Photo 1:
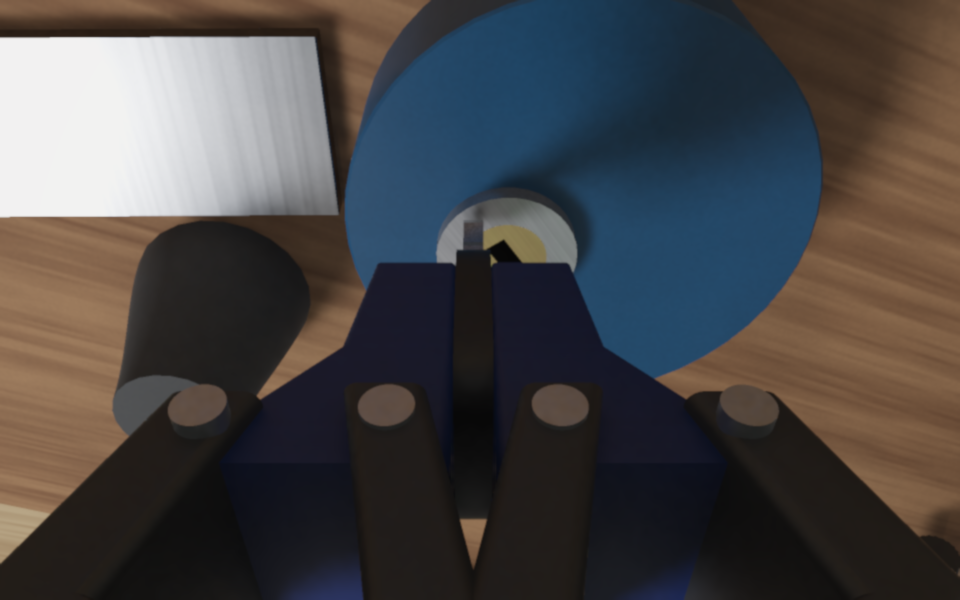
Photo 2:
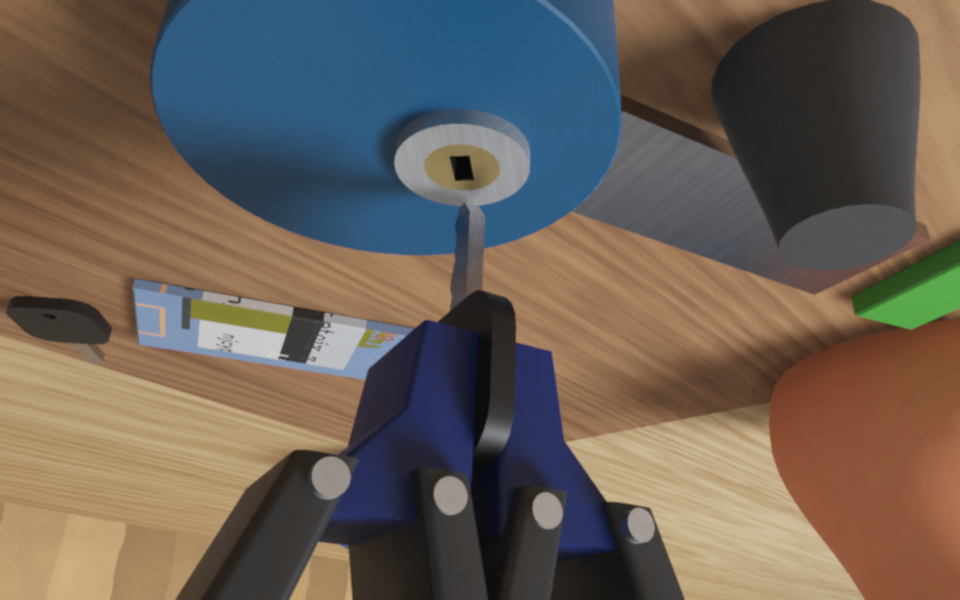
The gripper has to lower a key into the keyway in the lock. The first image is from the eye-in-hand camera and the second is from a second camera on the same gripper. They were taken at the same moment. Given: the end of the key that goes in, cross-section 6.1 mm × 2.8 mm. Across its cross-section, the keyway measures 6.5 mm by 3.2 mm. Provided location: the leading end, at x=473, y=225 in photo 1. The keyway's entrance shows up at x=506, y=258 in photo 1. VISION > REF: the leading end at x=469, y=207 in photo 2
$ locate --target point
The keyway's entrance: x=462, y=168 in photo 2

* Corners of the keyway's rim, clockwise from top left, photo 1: x=486, y=248, x=503, y=238, x=526, y=267, x=509, y=277
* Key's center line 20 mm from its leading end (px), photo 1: x=473, y=314
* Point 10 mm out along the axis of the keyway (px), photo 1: x=509, y=299
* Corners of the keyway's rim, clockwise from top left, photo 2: x=449, y=156, x=469, y=155, x=474, y=180, x=454, y=180
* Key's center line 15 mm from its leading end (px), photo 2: x=465, y=286
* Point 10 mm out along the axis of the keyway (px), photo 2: x=459, y=221
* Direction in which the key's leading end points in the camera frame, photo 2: [0.04, -0.89, 0.45]
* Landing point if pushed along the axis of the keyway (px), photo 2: x=469, y=199
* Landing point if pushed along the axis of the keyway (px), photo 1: x=473, y=219
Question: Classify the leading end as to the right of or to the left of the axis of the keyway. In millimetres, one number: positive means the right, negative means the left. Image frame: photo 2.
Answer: 1.5
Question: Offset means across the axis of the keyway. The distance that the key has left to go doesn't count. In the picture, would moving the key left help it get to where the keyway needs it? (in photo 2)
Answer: Yes
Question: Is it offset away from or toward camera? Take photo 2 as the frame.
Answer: Away
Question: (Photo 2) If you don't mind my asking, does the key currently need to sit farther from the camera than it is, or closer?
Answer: closer
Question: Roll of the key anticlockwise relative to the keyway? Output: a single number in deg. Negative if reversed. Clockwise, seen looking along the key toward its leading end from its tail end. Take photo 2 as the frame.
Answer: -34
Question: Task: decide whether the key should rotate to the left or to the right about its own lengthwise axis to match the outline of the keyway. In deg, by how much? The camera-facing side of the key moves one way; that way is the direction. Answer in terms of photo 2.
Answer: Left, 34°
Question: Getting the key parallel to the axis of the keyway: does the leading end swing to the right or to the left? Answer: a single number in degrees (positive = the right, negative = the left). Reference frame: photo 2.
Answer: 0
